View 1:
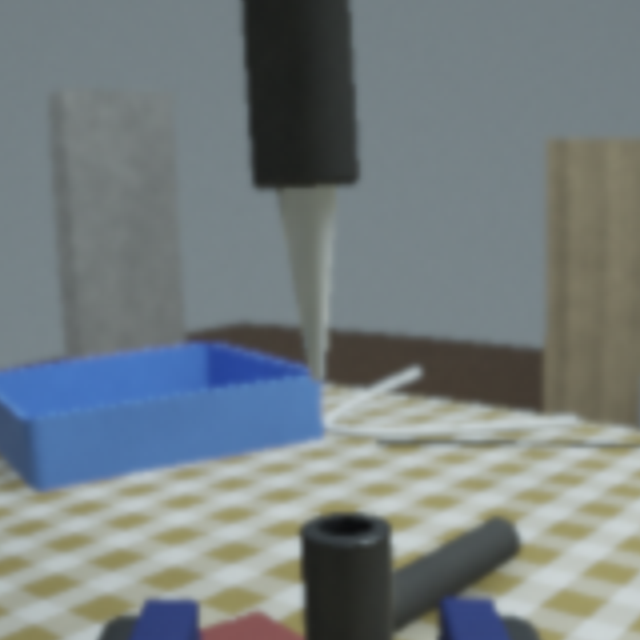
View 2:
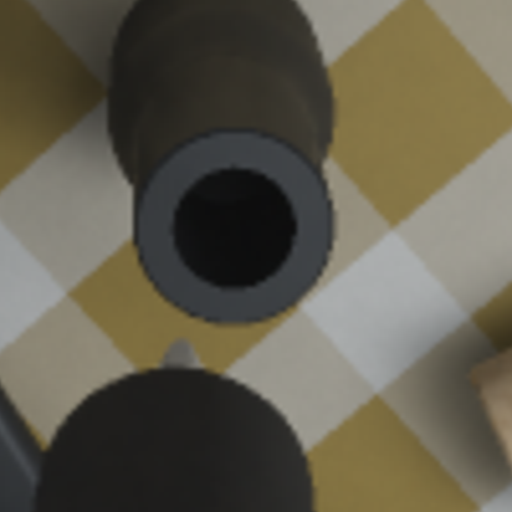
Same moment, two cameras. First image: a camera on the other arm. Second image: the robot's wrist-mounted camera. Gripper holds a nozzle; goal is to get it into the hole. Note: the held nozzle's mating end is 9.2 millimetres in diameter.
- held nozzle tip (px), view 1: (316, 380)
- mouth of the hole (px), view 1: (345, 526)
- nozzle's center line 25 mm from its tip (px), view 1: (308, 220)
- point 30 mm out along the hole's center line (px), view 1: (340, 348)
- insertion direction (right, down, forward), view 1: [0.03, 0.94, 0.34]
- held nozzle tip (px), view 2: (180, 351)
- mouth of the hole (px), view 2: (234, 228)
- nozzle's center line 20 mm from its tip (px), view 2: (177, 441)
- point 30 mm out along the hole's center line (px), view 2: (246, 334)
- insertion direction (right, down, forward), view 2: [0.00, -0.37, 0.93]
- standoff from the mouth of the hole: 25.5 mm
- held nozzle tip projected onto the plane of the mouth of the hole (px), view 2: (177, 261)
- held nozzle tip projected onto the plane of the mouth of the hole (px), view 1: (322, 533)
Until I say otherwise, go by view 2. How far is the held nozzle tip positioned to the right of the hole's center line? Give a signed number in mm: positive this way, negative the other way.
-4.4
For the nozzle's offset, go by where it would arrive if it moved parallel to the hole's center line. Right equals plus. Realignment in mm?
4.4 mm
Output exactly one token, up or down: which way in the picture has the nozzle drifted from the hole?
down
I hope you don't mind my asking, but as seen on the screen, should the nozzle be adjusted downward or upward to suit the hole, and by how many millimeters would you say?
Upward, 2.6 mm
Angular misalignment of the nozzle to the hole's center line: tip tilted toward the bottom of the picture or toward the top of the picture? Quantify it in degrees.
0.1° up
